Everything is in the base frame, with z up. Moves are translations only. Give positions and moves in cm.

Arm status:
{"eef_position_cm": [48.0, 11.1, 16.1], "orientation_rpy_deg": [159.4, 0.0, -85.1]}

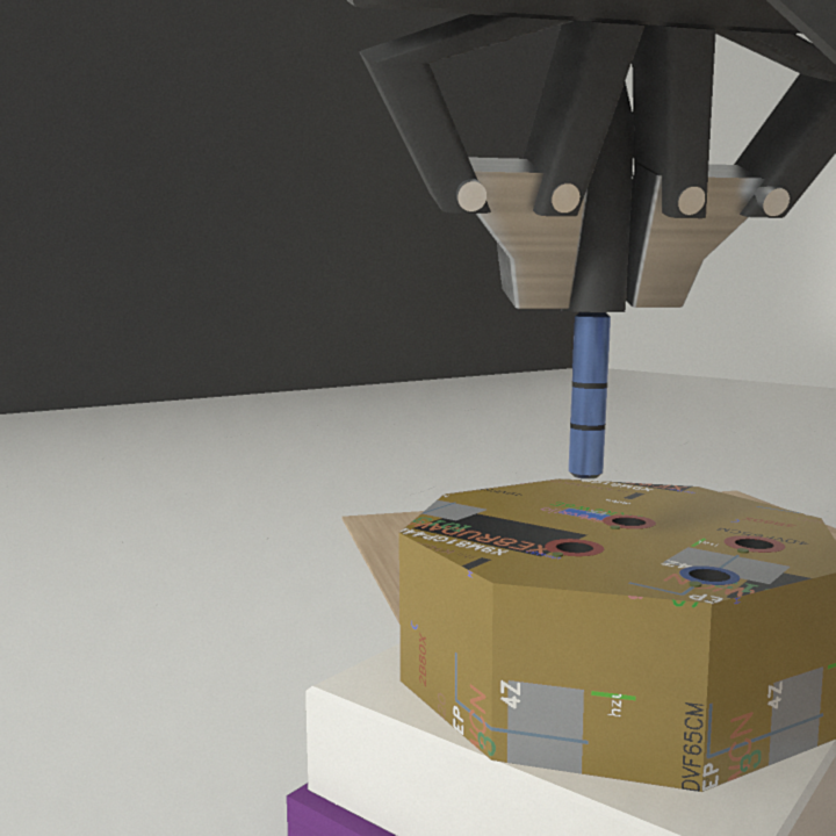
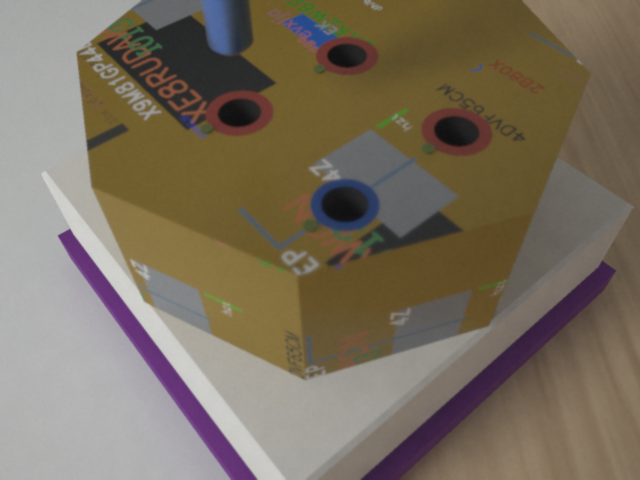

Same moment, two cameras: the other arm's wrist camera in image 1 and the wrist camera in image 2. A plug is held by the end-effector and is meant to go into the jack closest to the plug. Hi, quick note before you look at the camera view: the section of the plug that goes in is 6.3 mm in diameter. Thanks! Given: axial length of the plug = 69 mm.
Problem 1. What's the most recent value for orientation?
[159.4, 0.0, -85.1]
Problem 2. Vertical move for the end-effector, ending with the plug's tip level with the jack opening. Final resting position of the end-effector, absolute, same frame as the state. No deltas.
[48.0, 11.1, 14.7]
